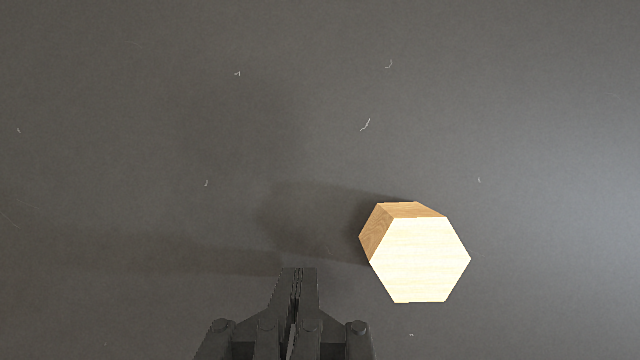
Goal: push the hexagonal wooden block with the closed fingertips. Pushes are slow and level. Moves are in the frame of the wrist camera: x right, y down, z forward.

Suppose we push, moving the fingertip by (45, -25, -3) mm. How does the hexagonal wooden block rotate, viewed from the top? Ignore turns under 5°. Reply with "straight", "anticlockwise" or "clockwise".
clockwise
